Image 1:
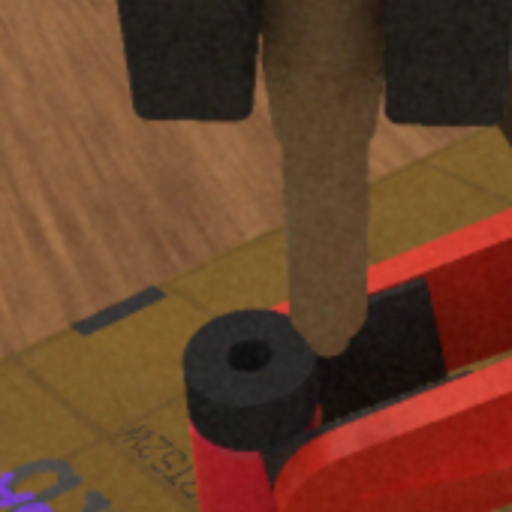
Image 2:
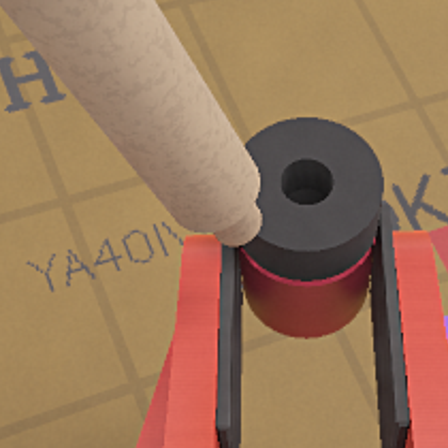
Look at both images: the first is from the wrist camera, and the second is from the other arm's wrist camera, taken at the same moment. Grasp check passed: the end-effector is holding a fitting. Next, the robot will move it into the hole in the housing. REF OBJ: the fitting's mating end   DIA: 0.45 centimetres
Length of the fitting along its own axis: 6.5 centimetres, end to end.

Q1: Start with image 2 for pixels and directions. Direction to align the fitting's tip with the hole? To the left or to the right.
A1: right

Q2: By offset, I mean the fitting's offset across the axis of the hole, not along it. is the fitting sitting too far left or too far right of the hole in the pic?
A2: too far left

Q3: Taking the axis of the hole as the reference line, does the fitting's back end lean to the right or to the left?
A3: left

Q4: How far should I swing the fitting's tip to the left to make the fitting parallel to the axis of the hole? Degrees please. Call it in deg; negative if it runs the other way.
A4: +16

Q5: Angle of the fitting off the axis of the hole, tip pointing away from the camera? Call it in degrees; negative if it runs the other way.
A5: -4

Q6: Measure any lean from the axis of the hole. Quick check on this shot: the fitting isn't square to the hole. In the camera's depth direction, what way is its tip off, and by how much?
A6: Toward the camera, 4°

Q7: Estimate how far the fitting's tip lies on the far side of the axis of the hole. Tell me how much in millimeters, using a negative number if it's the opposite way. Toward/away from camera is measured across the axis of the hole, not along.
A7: -7.3
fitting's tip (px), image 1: [328, 338]
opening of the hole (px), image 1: [249, 355]
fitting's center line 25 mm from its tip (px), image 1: [326, 203]
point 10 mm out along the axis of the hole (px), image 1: [243, 286]
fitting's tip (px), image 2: [238, 224]
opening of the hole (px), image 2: [306, 181]
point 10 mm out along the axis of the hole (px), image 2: [307, 123]
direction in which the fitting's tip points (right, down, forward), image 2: [0.29, 0.45, 0.84]
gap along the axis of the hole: 5.8 mm
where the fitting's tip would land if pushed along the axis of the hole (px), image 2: [241, 253]
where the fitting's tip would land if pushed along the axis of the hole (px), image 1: [330, 378]
